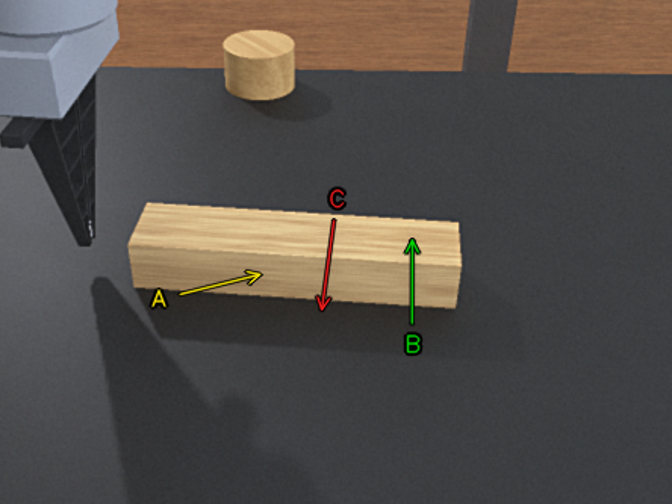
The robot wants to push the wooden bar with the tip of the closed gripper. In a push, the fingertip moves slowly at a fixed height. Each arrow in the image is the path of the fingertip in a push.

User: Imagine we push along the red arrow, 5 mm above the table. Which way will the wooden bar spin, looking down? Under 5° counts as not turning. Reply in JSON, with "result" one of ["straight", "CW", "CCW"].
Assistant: {"result": "CW"}
